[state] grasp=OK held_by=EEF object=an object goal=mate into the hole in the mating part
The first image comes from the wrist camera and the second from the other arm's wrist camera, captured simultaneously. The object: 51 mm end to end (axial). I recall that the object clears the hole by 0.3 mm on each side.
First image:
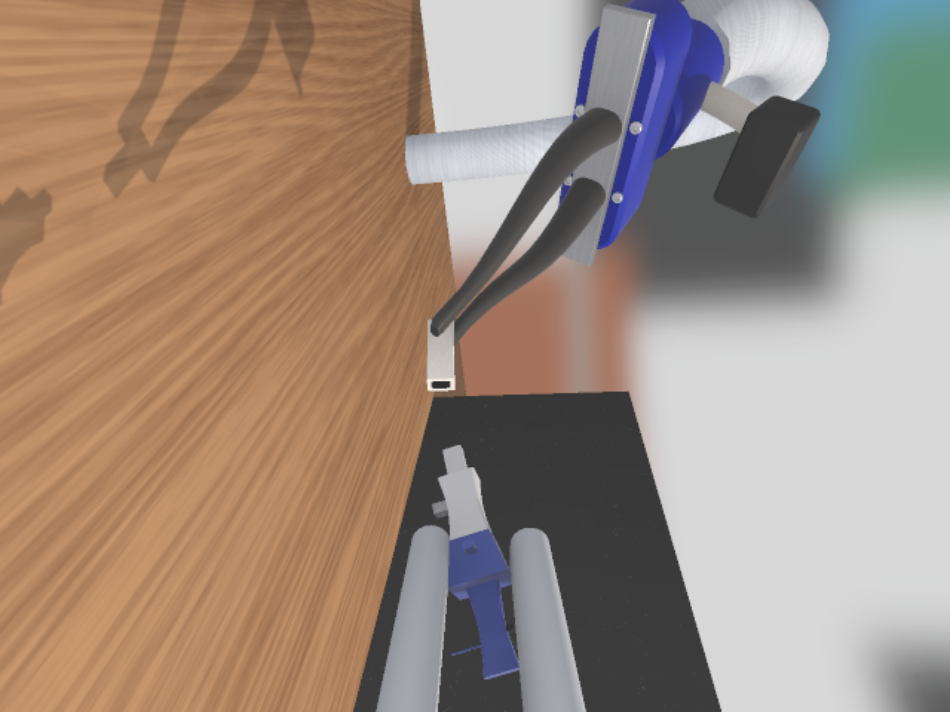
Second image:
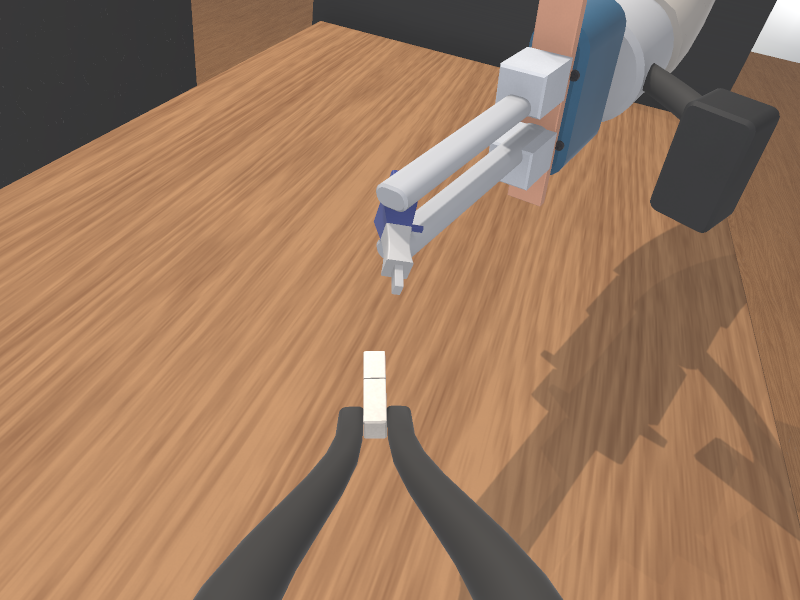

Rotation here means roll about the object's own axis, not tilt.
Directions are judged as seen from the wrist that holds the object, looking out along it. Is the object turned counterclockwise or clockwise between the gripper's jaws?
Counterclockwise

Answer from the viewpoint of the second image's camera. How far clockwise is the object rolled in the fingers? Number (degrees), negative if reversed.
13
